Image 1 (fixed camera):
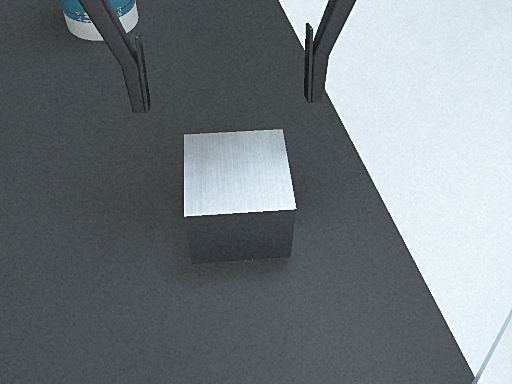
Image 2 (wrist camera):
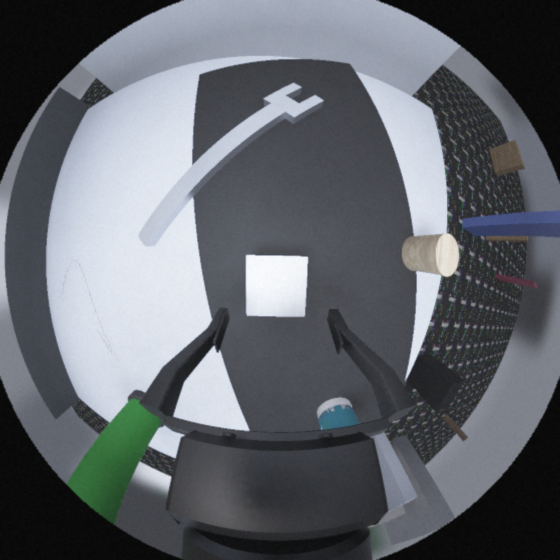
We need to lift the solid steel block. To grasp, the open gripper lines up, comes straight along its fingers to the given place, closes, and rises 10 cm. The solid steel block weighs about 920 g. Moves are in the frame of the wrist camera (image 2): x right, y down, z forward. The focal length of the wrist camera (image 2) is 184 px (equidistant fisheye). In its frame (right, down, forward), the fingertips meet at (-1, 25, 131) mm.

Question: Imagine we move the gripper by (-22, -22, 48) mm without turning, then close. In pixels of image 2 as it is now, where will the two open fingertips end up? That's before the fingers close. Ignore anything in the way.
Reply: (220, 282) and (293, 283)

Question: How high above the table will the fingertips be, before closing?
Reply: 23 mm

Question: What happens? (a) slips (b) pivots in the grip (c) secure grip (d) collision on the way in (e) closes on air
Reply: d

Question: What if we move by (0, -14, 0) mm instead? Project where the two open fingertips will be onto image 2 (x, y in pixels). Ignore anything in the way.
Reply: (229, 294) and (328, 295)

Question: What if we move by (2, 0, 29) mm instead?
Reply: (240, 307) and (322, 308)
